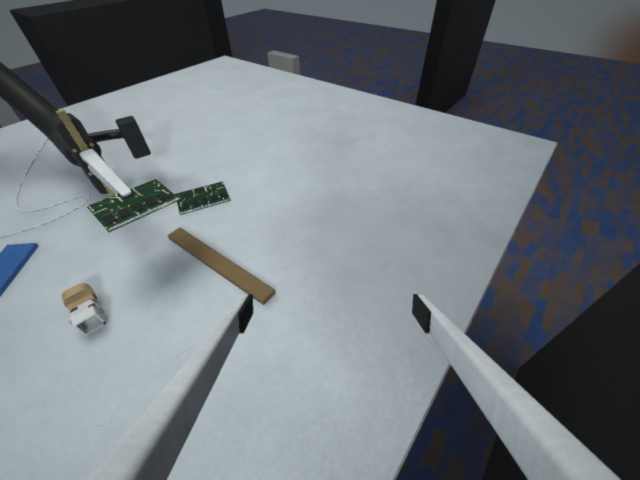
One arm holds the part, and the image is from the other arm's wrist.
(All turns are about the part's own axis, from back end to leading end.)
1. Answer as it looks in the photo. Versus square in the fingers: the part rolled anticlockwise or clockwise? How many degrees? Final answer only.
Clockwise, 4°
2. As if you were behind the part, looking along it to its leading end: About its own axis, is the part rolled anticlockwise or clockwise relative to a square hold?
Anticlockwise
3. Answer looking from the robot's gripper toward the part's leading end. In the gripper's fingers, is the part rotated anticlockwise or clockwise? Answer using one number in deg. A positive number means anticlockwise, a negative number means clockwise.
4
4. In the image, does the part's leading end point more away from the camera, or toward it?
Toward
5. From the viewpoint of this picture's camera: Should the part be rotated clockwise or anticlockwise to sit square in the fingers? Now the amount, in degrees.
Anticlockwise, 4°
